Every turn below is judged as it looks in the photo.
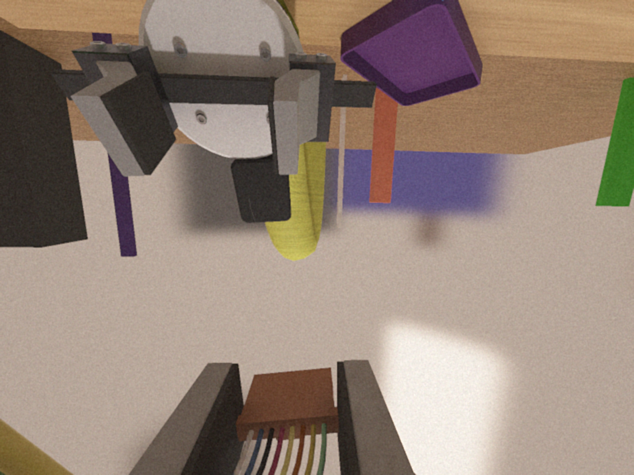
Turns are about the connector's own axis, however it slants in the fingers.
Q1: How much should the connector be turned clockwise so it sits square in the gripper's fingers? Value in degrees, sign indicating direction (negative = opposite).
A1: 5

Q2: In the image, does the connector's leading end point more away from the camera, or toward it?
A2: Away

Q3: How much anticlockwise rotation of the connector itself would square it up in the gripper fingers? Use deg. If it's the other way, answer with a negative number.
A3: -5
